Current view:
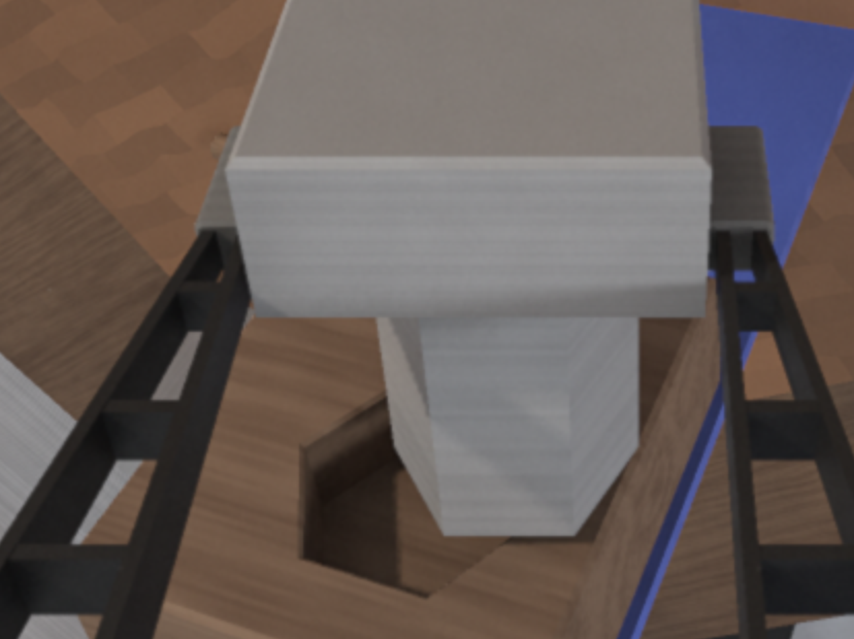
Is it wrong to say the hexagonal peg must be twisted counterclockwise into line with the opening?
Yes

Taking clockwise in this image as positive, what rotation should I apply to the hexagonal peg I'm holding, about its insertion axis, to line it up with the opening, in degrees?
+20°

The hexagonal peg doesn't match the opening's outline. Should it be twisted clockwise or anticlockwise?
clockwise

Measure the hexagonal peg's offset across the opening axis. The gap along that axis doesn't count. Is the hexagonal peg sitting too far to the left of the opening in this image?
No

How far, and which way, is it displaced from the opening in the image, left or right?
15 mm right

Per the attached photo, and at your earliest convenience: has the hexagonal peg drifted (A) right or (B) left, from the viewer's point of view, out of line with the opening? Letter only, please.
A

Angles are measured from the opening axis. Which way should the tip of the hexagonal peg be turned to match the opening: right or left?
Right

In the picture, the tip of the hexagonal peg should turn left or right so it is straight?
right
